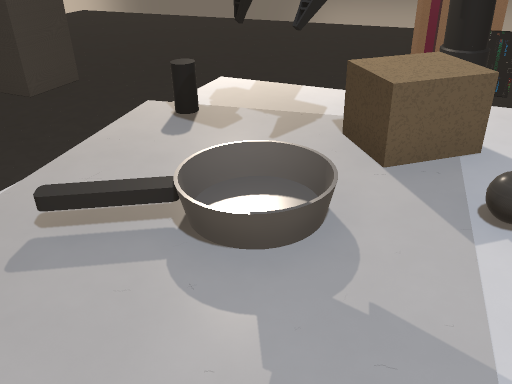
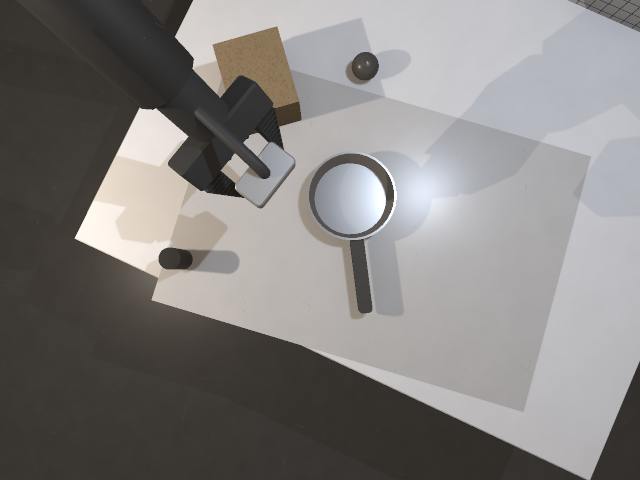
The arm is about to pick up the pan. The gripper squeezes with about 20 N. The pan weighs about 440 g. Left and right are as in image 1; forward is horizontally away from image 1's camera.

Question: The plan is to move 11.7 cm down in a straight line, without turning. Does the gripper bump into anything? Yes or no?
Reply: No
